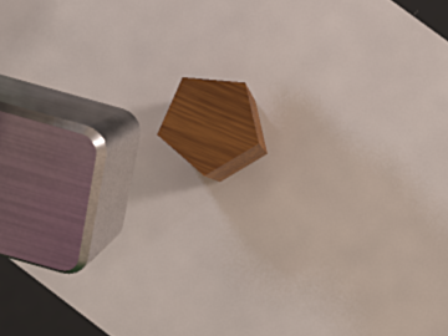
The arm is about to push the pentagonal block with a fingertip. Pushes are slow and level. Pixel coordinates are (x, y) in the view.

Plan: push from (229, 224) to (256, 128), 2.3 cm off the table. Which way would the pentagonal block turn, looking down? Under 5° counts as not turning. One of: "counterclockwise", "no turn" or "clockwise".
counterclockwise
